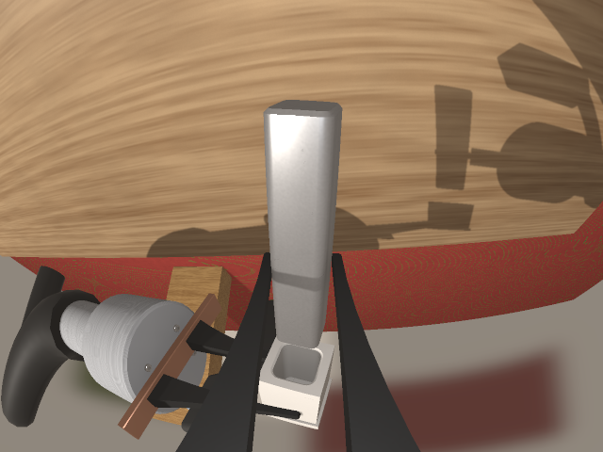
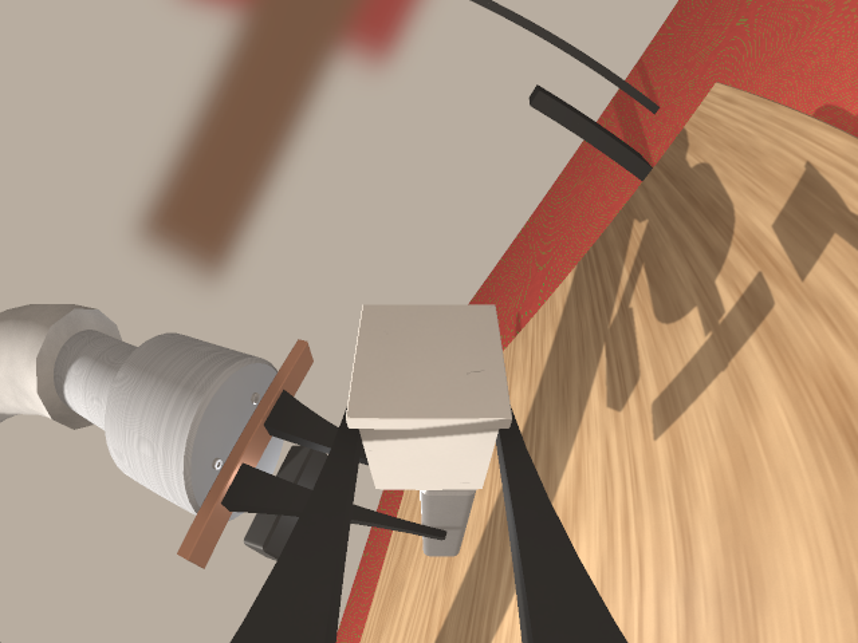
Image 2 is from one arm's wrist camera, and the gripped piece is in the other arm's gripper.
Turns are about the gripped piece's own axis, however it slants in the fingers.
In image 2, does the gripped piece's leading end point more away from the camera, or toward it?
toward
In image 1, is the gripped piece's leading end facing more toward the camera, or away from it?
away
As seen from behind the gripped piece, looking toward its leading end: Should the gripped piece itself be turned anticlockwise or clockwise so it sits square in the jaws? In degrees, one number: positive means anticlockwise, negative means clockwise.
+14.8
